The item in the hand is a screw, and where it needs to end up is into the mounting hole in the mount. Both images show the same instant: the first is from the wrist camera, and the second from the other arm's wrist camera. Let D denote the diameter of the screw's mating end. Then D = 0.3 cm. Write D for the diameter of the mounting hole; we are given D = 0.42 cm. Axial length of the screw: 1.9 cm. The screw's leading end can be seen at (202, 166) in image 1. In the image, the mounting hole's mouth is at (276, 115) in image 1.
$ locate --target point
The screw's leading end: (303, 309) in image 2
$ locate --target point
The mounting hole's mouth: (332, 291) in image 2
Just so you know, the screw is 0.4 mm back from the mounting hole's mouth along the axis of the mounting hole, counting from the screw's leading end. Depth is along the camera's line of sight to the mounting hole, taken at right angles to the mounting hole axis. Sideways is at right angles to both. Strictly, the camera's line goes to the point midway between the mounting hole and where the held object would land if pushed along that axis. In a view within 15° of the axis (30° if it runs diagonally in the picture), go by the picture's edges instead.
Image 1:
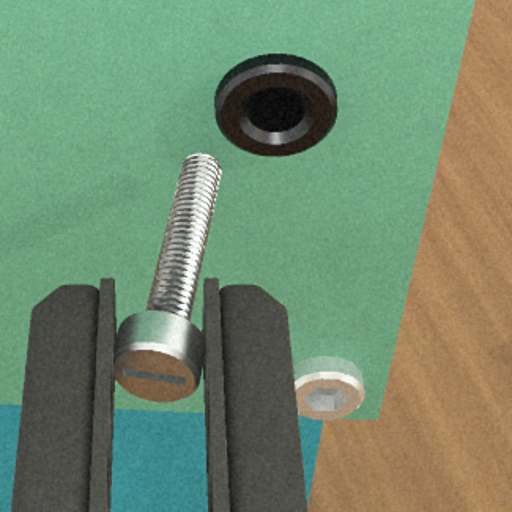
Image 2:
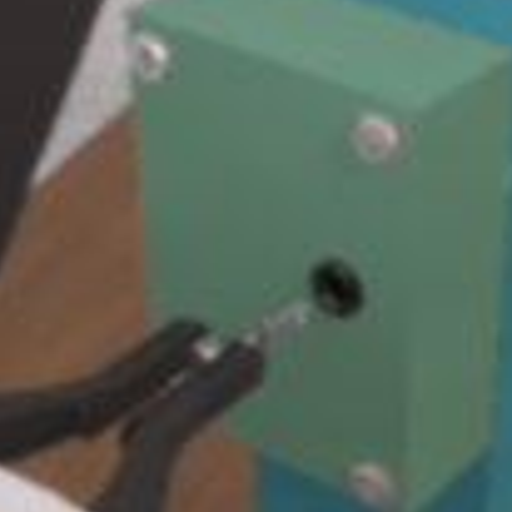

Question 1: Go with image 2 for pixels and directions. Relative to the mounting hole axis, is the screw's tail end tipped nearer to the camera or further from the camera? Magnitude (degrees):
further, 6.0 degrees
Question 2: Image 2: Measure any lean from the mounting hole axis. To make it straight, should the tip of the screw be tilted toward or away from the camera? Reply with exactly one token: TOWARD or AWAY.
AWAY
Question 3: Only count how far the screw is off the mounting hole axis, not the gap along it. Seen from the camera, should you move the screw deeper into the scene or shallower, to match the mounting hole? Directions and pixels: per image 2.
Shallower
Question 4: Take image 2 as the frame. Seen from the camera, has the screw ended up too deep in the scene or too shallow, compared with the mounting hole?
Too deep
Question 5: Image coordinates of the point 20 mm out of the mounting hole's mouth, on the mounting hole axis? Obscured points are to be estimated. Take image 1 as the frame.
(289, 340)
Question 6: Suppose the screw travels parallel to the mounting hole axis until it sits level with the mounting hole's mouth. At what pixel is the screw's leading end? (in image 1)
(202, 163)
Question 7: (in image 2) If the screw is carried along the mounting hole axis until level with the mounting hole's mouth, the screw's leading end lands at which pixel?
(304, 308)
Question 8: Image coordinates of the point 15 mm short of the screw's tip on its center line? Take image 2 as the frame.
(222, 352)
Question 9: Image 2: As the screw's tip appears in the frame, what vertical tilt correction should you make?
Tip tilted up
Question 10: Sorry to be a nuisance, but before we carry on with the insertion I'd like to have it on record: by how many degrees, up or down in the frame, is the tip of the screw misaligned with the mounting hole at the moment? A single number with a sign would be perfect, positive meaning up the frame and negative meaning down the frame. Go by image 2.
-6.1°
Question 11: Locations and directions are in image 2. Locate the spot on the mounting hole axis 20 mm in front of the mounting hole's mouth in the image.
(238, 358)
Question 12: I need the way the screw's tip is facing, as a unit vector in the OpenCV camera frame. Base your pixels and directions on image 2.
[0.67, -0.38, 0.63]
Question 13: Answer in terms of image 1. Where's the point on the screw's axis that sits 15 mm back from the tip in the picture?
(165, 325)
